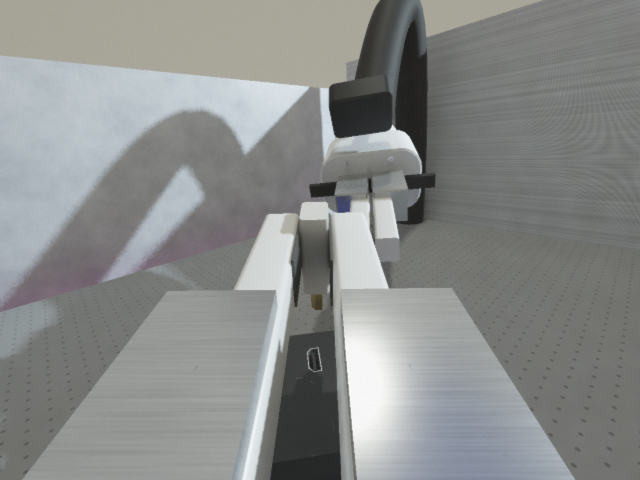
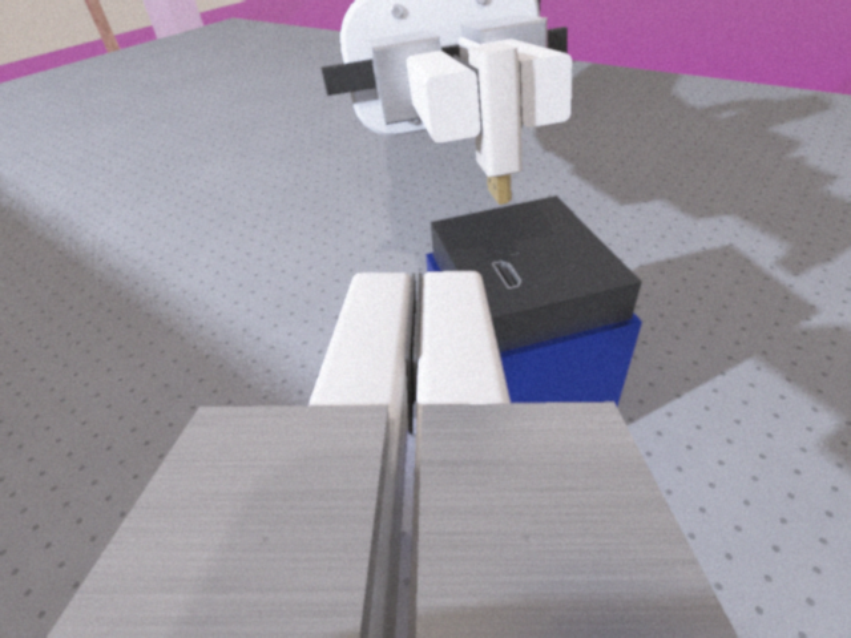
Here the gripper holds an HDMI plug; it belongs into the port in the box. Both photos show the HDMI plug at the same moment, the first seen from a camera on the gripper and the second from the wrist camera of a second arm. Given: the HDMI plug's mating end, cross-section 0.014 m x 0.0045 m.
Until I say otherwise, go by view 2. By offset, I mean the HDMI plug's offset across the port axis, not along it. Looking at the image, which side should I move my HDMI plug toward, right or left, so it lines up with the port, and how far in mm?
Right, 3.2 mm
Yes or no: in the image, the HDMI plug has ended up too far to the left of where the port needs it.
Yes
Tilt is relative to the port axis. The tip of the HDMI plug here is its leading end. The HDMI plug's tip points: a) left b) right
b
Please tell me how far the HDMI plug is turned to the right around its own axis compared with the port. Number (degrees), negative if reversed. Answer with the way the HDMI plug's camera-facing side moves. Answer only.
-7.5
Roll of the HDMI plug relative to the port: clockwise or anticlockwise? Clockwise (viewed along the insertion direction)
clockwise
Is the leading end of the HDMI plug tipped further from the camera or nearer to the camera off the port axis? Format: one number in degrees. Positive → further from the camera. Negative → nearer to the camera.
-8.0
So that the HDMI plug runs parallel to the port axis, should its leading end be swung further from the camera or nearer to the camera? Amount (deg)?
8.0° further
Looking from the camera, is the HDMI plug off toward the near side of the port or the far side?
Near side
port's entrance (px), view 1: [313, 359]
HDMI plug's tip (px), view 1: [317, 299]
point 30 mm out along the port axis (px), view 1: [309, 301]
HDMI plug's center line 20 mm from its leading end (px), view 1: [315, 258]
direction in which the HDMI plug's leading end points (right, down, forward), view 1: [0.02, 0.89, 0.46]
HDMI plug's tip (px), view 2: [500, 196]
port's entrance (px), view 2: [507, 273]
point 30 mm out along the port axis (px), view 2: [511, 194]
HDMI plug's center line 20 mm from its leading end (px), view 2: [496, 127]
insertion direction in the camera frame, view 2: [0.07, 0.74, 0.67]
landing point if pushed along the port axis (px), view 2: [498, 275]
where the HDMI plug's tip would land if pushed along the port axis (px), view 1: [321, 358]
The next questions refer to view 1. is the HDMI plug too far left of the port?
no
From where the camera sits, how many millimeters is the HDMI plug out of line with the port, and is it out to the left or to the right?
3.4 mm, to the right
